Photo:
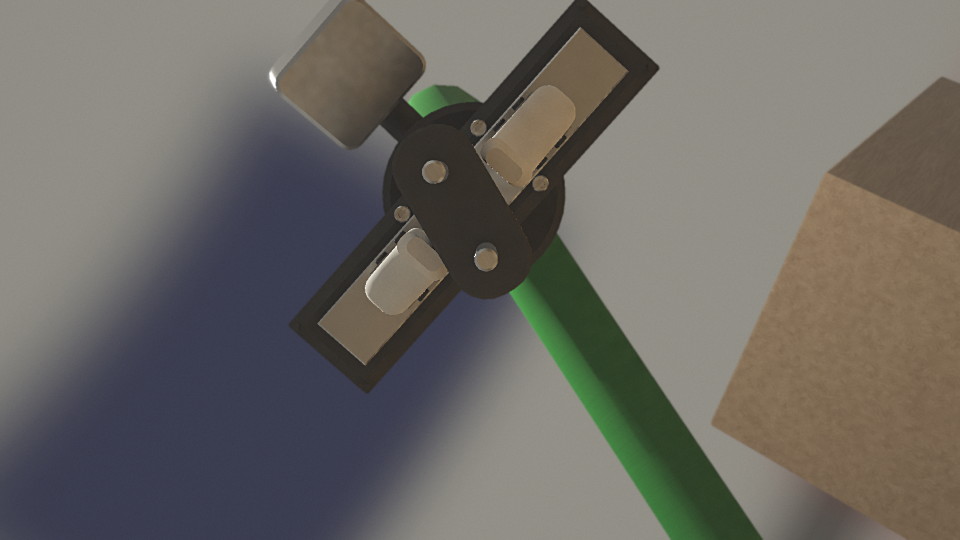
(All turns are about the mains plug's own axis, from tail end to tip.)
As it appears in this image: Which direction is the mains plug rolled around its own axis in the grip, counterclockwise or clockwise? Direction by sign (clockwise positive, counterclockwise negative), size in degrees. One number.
17.4

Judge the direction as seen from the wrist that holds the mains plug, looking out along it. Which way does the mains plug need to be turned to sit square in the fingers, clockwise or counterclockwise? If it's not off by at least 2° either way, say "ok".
Clockwise
